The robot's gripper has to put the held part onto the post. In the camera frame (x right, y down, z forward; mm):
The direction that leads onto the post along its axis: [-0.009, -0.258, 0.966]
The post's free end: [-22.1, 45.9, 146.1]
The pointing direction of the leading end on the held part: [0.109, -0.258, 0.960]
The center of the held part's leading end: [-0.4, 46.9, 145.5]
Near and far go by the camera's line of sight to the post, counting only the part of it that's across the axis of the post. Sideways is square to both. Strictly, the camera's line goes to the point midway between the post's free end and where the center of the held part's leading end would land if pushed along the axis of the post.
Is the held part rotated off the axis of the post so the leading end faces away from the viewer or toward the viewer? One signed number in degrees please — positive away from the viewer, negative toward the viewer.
-1
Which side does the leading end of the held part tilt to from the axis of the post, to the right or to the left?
right
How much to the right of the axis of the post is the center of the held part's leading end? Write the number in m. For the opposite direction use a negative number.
0.0216
